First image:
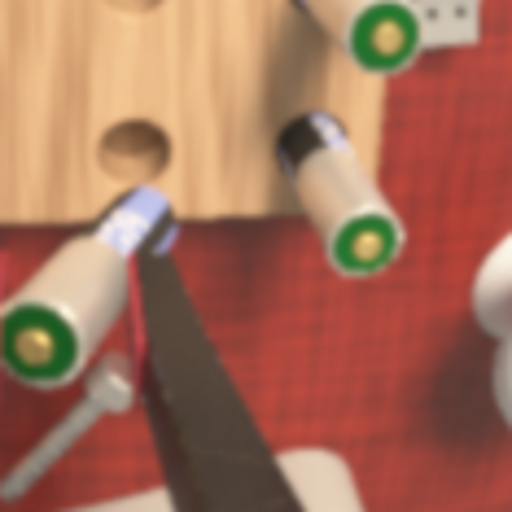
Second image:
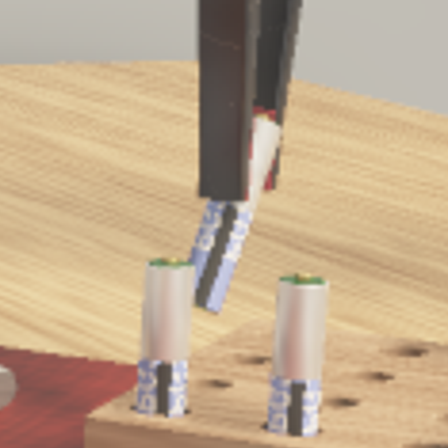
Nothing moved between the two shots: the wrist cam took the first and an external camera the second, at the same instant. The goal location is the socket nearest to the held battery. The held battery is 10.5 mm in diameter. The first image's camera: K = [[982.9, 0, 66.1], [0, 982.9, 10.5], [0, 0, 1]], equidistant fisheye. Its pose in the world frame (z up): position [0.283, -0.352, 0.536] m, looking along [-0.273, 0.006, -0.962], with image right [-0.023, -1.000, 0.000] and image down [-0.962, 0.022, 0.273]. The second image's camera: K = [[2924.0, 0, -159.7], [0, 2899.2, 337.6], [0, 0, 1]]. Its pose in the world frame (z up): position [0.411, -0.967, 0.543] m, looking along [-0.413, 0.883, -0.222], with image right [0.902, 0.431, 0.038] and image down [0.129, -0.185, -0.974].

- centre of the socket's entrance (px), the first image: (134, 155)
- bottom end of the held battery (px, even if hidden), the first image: (142, 220)
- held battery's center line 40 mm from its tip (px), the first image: (49, 329)
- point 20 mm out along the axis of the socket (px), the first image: (143, 212)
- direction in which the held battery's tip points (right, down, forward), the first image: [0.32, -0.10, 0.94]
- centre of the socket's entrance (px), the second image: (204, 382)
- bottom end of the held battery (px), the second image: (196, 307)
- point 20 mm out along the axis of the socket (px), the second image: (210, 294)
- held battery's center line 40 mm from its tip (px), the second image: (254, 137)
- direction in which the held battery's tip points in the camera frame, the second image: [-0.32, 0.95, 0.00]
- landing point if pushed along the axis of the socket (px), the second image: (191, 380)
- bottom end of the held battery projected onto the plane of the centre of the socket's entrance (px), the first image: (134, 171)

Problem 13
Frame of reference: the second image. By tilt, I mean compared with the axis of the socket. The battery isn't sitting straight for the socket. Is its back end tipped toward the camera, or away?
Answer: Away

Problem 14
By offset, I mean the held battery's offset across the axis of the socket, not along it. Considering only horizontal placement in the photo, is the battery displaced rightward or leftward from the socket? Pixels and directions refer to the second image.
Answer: It's displaced leftward.

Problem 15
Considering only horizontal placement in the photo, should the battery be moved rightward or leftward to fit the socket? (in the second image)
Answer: It should be moved rightward.
